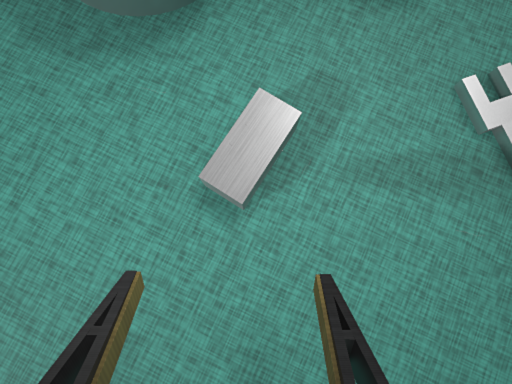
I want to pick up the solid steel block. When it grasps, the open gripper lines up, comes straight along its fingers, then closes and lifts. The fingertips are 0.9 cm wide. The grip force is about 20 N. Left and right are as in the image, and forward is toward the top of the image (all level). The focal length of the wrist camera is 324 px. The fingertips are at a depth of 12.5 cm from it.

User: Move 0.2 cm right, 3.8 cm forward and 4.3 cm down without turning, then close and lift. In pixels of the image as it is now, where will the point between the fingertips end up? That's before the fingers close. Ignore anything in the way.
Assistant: (239, 200)

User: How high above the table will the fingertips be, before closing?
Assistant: 1.7 cm

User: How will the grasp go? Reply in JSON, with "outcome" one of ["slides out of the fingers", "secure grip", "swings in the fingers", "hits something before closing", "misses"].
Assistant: {"outcome": "slides out of the fingers"}
